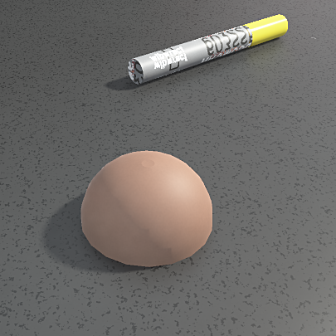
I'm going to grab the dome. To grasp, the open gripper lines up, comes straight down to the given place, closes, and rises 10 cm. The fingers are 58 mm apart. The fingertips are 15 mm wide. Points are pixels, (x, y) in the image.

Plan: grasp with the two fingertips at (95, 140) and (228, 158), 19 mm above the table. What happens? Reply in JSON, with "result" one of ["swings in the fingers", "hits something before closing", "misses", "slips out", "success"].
{"result": "slips out"}
